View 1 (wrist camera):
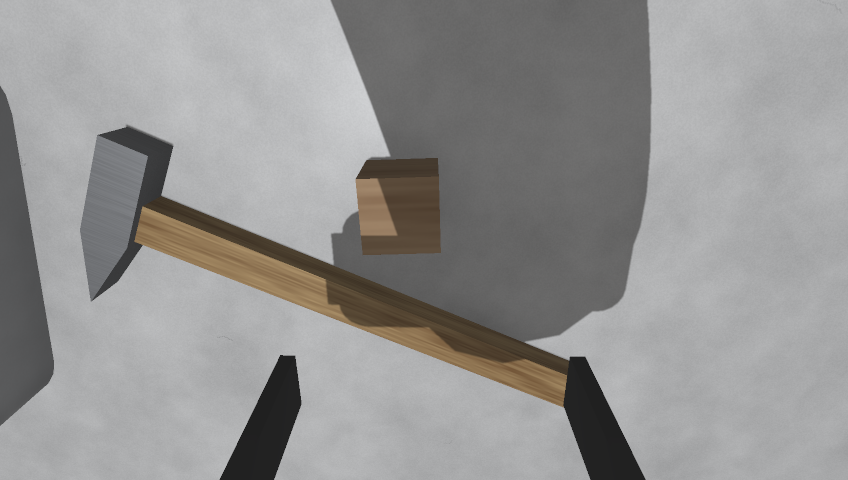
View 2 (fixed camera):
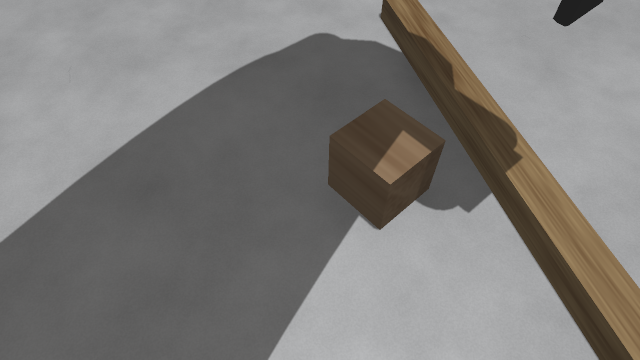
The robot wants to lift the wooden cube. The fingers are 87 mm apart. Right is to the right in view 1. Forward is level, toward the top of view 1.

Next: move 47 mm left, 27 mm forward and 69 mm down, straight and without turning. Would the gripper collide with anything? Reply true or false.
true

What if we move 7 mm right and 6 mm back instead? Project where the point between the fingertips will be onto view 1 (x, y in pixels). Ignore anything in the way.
(453, 392)

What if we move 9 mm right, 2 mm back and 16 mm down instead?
(458, 352)

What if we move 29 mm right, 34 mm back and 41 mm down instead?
(497, 380)

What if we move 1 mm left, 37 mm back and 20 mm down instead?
(428, 420)

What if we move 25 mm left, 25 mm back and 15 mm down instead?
(363, 405)

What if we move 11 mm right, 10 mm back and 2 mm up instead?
(464, 406)

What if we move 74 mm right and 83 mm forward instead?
(719, 119)

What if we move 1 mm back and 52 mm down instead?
(431, 301)
